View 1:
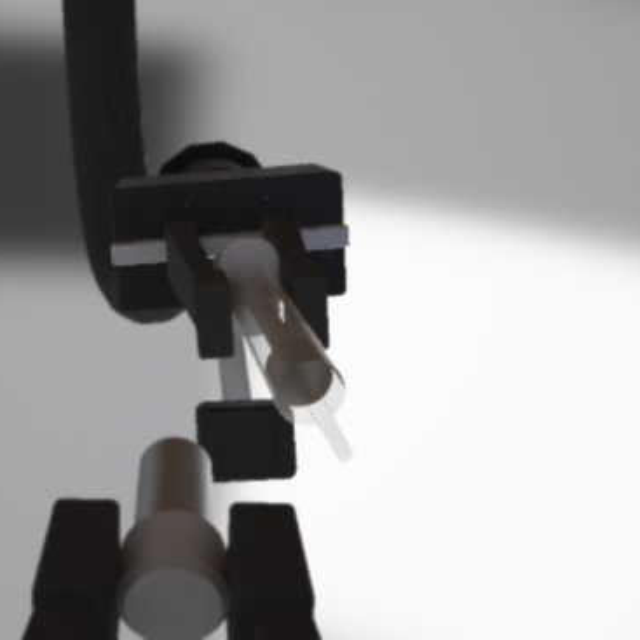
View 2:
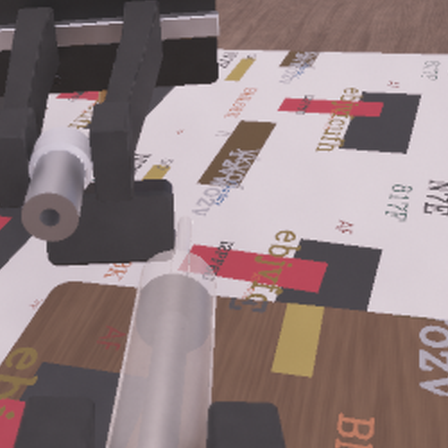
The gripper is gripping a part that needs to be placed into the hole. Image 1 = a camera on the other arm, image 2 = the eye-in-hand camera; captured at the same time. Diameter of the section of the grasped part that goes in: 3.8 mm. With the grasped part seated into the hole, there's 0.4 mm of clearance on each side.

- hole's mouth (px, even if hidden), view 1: x=175, y=468
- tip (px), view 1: x=345, y=455
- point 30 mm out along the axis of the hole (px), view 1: x=176, y=381
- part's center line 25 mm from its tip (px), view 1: x=305, y=385
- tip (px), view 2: x=185, y=221
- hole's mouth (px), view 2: x=50, y=217
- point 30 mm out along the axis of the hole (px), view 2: x=29, y=309
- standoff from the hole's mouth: 0.4 mm
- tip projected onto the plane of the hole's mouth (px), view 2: x=185, y=220
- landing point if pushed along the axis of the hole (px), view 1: x=345, y=456
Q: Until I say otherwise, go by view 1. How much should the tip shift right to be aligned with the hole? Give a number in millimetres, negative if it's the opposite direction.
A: -29.9
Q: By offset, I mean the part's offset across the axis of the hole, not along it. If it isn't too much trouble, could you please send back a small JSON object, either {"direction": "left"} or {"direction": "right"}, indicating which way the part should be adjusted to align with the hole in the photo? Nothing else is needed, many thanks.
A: {"direction": "left"}
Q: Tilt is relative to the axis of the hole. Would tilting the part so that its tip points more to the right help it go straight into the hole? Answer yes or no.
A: no
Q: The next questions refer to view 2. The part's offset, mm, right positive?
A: 30.0 mm
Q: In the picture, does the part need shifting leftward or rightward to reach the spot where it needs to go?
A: It needs shifting leftward.
